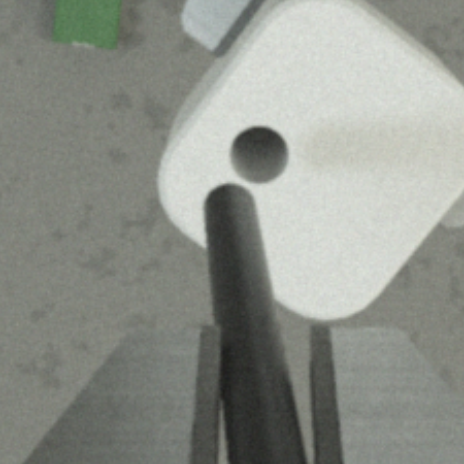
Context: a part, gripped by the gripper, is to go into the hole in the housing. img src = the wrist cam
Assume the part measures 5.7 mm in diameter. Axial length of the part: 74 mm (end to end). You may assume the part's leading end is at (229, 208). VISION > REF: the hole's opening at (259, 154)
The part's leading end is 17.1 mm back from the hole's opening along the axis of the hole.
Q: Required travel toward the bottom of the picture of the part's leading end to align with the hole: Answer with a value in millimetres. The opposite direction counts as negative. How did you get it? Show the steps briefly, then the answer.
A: Tip at (229, 208), hole at (259, 154)
Gap along the axis ≈ 17.1 mm
Pushed straight in, it lands at (232, 173)
Its miss has a component of 18.4 px toward the bottom of the picture
Scale that way ≈ 8.38 px/mm
Offset = 18.4 / 8.38 = 2.2 mm
So: -2.2
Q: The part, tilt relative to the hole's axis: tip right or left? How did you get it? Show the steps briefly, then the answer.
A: Tip at (229, 208)
30 mm back along its center line: (248, 335)
If it were straight, that would be at (221, 292)
The difference has a component of 26.7 px right
At about 11.75 px/mm, that's 26.7 / 11.75 = 2.3 mm
Its rear end leans asin(2.3 / 30) = 4° that way, so its tip points left
So: Left
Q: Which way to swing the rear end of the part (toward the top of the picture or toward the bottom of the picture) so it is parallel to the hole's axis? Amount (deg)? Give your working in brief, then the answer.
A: Tip at (229, 208)
30 mm back along its center line: (248, 335)
If it were straight, that would be at (221, 292)
The difference has a component of 43.5 px toward the bottom of the picture
At about 11.17 px/mm, that's 43.5 / 11.17 = 3.9 mm
Its rear end leans asin(3.9 / 30) = 7° that way, so its tip points toward the top of the picture
So: Up, 7°
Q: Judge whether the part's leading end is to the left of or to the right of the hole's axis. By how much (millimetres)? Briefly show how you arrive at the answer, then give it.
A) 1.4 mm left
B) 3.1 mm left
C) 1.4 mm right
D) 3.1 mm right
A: Tip at (229, 208), hole at (259, 154)
Gap along the axis ≈ 17.1 mm
Pushed straight in, it lands at (232, 173)
Its miss has a component of 26.4 px left
Scale that way ≈ 8.55 px/mm
Offset = 26.4 / 8.55 = 3.1 mm
So: B
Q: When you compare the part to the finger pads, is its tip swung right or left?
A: Left
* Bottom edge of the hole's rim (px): (259, 184)
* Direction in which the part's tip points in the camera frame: [-0.08, -0.39, 0.92]
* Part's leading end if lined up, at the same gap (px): (258, 187)
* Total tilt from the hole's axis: 9°
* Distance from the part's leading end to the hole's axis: 3.8 mm
